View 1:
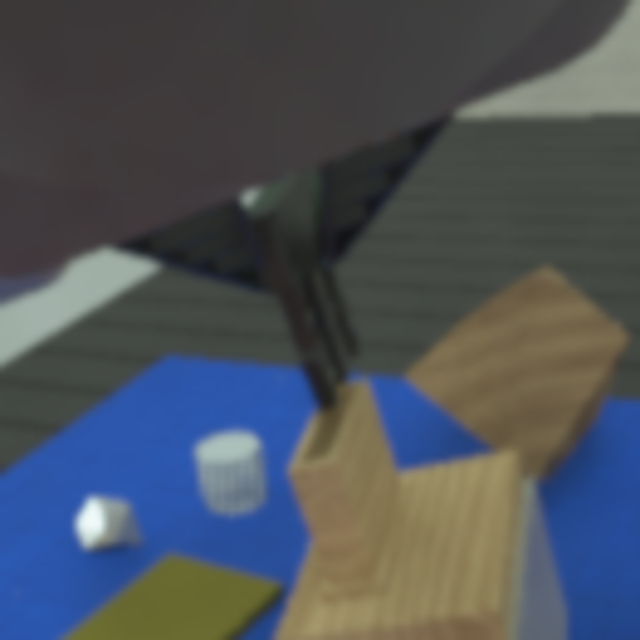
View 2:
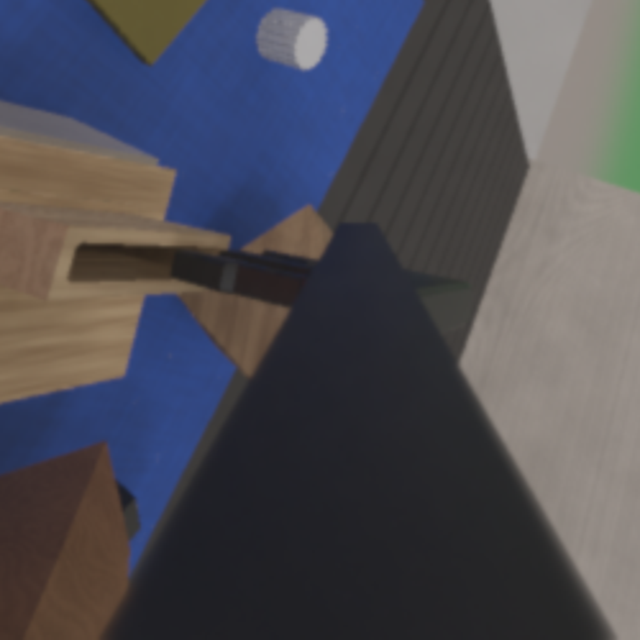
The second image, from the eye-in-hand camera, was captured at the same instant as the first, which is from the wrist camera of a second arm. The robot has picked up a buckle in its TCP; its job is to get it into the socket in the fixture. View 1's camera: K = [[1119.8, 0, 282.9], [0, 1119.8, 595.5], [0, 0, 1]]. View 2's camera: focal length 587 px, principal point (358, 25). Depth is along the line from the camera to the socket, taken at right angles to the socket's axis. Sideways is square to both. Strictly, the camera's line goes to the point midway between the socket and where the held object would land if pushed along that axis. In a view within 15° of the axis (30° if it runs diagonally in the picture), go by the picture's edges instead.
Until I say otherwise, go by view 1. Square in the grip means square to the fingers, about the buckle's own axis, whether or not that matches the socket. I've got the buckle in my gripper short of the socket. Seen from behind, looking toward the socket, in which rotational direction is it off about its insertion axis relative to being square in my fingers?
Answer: Clockwise
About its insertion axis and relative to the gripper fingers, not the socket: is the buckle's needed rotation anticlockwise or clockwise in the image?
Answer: anticlockwise
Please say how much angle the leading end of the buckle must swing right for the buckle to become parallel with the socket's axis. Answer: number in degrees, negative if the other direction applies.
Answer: -1
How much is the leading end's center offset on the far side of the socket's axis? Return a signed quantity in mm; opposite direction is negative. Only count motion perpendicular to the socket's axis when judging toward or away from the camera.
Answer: 17.9
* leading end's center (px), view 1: (341, 380)
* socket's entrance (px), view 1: (330, 422)
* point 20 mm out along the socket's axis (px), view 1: (302, 340)
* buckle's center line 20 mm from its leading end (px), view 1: (314, 302)
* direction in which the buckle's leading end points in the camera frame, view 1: [0.33, 0.81, 0.49]
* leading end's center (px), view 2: (226, 262)
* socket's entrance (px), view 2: (155, 262)
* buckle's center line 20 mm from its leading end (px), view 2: (307, 281)
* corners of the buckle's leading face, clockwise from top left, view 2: (175, 248), (271, 250), (266, 273), (168, 278)
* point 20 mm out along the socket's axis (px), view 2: (242, 285)
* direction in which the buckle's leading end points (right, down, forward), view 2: [-0.89, 0.00, 0.45]
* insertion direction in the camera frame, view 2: [-0.89, -0.01, 0.45]
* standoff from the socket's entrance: 1.9 mm
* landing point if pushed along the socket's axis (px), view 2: (218, 260)
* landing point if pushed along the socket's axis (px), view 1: (343, 387)
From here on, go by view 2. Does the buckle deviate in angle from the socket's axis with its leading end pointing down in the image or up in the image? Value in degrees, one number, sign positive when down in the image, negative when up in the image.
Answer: 1
